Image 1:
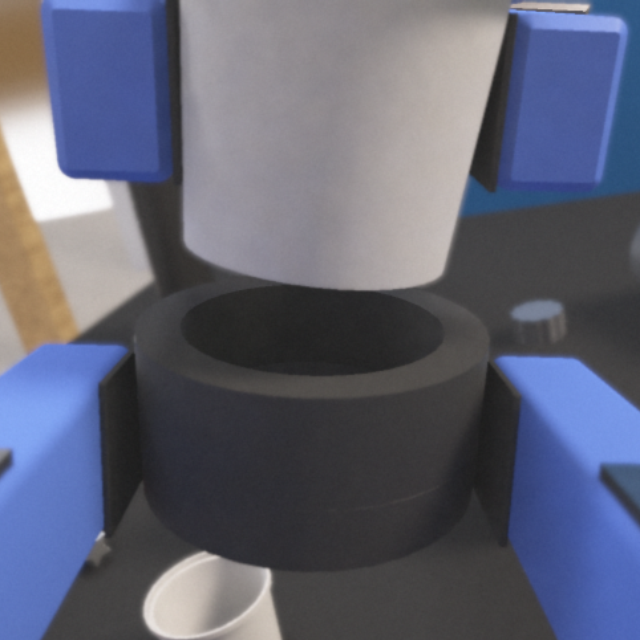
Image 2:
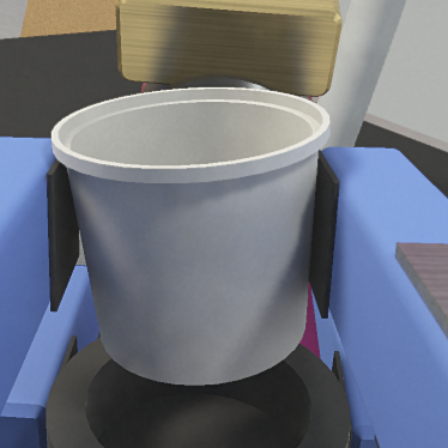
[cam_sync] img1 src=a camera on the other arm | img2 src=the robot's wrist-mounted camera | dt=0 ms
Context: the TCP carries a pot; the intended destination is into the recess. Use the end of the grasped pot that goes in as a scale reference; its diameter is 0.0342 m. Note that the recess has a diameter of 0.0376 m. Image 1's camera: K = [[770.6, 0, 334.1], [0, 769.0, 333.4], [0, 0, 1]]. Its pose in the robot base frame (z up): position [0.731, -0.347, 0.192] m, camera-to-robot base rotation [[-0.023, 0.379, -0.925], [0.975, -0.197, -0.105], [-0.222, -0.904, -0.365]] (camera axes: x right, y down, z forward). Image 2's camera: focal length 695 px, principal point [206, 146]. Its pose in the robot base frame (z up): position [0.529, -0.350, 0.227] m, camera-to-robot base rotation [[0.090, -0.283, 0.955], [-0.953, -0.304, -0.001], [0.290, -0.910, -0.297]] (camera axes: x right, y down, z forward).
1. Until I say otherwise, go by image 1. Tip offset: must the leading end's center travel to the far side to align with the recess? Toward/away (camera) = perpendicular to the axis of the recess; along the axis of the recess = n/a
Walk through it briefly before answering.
Image 1: leading end at [315, 249], recess at [313, 323]
Image 2: leading end at [202, 319], recess at [198, 396]
Let g be the gap along the axis, d the offset away from image 1's camera, and s the offset to the right in image 1
s ≈ 0.0 mm
In image 1 it looks 9.8 mm out along the axis: 0.94 g + 0.34 d = 9.8
In image 2 it looks 12.2 mm out along the axis: 0.79 g - 0.62 d + 0.02 s = 12.2
Solving: g = 12.0 mm, d = -4.4 mm
=> yes
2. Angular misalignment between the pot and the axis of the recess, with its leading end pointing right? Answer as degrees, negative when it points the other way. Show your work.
Leading end at [315, 249]
30 mm back along its center line: [343, 6]
If it were straight, that would be at [322, 4]
The difference has a component of 21.4 px right
At about 8.4 px/mm, that's 21.4 / 8.4 = 2.5 mm
Its rear end leans asin(2.5 / 30) = 5° that way, so its leading end points left
=> -5
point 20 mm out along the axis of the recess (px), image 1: [317, 183]
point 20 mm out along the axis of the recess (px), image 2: [202, 291]
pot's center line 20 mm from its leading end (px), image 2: [196, 210]
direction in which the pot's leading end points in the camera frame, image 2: [0.05, 0.95, 0.32]
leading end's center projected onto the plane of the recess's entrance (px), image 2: [200, 380]
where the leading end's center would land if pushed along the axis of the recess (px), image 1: [312, 334]
